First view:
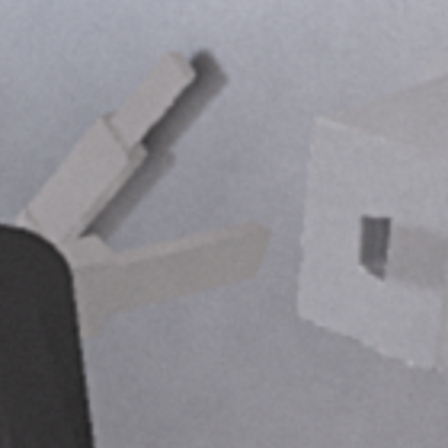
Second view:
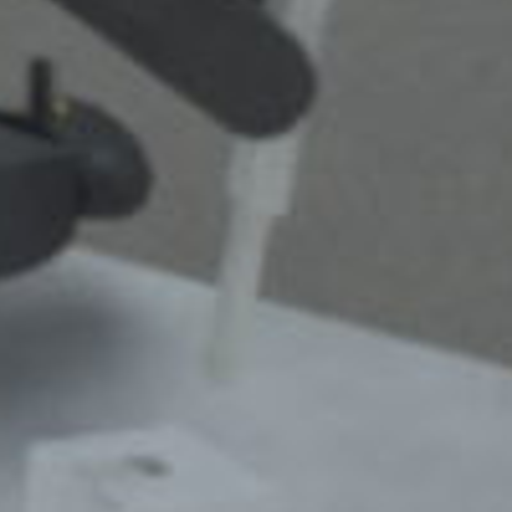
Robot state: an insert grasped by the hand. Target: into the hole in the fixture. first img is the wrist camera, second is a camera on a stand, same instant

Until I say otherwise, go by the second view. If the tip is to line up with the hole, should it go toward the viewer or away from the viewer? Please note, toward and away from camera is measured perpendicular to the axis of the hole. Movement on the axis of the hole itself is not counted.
Toward
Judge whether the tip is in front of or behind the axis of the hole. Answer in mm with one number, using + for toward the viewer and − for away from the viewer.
-3.0
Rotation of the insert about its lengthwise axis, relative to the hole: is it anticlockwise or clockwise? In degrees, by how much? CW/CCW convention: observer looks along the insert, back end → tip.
Clockwise, 15.1°
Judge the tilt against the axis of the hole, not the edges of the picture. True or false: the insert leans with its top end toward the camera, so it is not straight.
False
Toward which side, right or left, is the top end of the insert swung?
right
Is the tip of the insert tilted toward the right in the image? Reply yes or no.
no
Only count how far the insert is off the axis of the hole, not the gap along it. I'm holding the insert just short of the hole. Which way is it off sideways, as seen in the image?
Right.
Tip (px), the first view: (258, 245)
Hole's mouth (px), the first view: (373, 246)
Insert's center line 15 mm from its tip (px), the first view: (100, 284)
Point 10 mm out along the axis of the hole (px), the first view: (288, 281)
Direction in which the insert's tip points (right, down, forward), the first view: [0.87, -0.22, 0.45]
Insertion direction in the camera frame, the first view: [0.77, -0.29, 0.57]
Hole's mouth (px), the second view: (150, 464)
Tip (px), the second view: (219, 381)
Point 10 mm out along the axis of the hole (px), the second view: (154, 348)
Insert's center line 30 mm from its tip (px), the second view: (290, 31)
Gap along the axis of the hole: 6.4 mm
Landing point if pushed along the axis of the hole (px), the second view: (216, 455)
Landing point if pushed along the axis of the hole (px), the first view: (311, 224)
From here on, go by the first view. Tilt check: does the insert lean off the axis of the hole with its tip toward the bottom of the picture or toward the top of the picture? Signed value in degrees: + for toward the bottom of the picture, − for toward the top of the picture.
6.2
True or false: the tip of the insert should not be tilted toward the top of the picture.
False
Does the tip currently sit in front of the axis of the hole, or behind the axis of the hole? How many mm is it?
Behind, 5.2 mm
